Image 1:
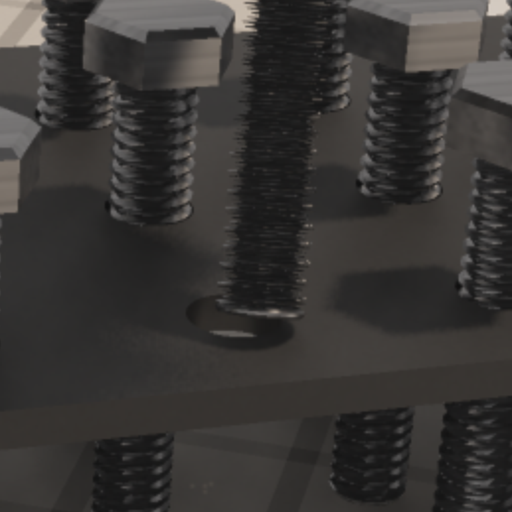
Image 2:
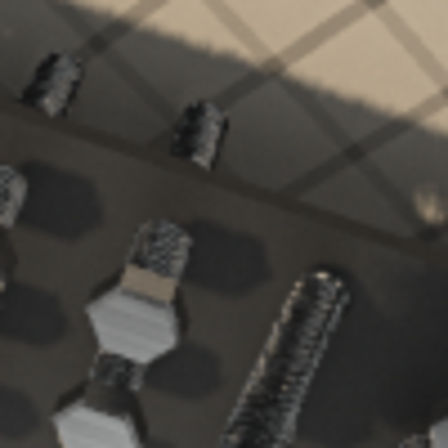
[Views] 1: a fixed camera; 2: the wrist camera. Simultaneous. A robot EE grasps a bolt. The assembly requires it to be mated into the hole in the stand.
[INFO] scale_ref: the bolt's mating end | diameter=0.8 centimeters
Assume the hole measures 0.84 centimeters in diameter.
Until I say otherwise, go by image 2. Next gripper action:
Swing the bolt's rear end 12° to the right and 18° nearer to the camera, pivoting on its tip. Shift the bolt 3.4 mm further from the camera. Then push it straight in.

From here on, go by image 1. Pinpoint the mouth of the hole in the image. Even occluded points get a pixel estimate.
[234, 315]

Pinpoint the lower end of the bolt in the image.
[260, 315]

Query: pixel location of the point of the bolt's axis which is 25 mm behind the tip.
[287, 22]

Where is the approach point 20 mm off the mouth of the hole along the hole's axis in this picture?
[251, 100]

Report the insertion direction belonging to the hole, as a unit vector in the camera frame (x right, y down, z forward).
[-0.04, 0.89, 0.45]

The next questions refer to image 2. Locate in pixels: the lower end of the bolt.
[324, 287]

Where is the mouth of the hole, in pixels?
[324, 298]

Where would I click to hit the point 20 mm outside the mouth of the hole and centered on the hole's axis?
[307, 391]

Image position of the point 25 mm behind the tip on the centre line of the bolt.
[256, 428]

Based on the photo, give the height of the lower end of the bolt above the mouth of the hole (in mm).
1.5 mm

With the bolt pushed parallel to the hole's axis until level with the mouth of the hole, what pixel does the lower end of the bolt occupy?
[325, 280]

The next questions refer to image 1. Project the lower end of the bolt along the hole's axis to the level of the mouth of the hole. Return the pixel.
[258, 330]
